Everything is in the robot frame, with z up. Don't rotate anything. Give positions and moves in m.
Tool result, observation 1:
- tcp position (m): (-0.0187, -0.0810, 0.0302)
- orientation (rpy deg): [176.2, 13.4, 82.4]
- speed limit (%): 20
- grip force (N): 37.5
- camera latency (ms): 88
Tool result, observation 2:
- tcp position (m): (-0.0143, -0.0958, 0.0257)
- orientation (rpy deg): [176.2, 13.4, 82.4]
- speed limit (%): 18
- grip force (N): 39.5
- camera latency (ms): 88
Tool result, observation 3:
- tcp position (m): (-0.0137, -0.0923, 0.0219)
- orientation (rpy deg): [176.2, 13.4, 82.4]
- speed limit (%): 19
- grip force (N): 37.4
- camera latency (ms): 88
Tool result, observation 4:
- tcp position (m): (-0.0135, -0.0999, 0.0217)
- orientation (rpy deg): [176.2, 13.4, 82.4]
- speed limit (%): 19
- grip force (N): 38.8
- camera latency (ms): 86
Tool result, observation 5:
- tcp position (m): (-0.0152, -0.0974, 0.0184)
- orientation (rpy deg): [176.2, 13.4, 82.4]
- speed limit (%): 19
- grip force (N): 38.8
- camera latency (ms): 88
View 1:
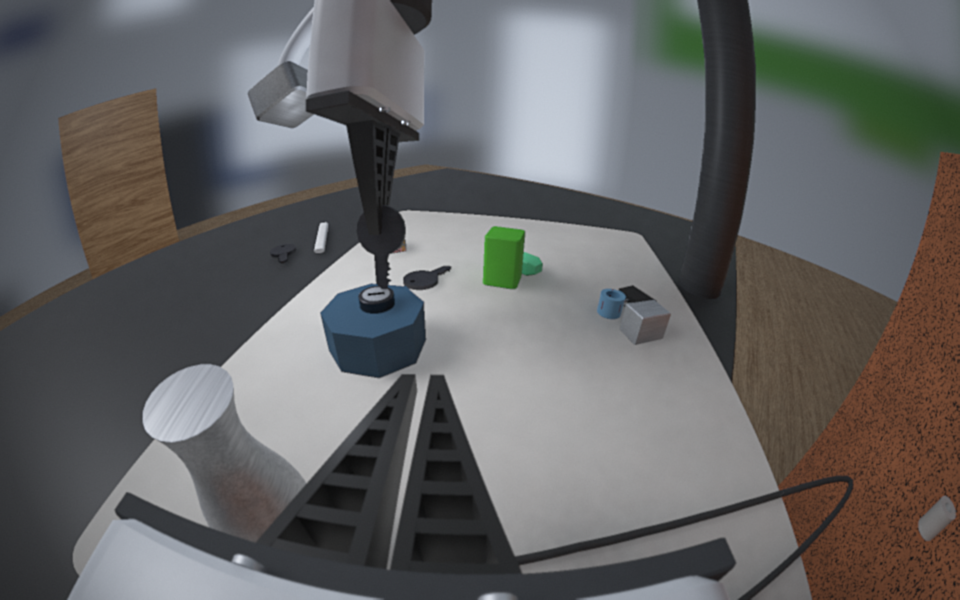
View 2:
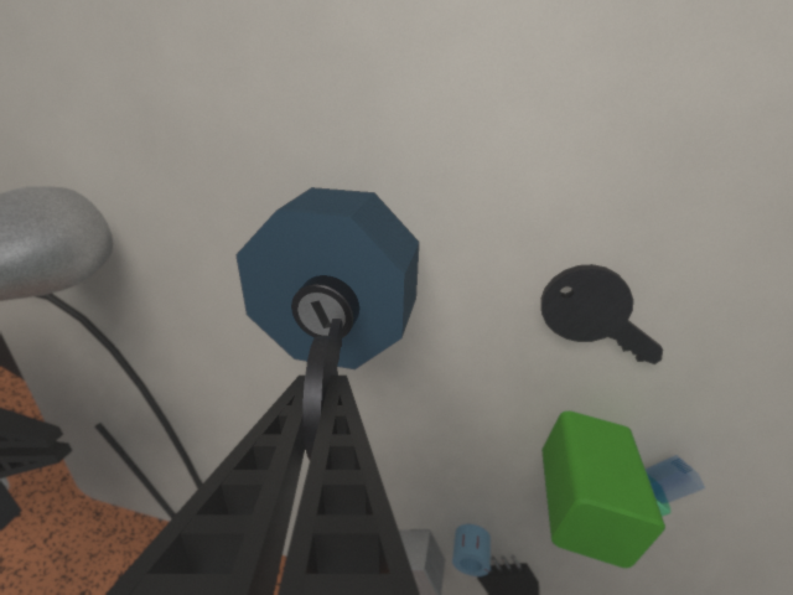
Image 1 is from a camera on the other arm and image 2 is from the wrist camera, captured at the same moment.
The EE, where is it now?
(-0.0152, -0.0974, 0.0184)

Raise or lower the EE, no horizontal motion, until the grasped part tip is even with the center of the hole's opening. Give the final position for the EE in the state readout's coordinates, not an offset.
(-0.0152, -0.0974, 0.0179)

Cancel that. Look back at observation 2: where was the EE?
(-0.0143, -0.0958, 0.0257)
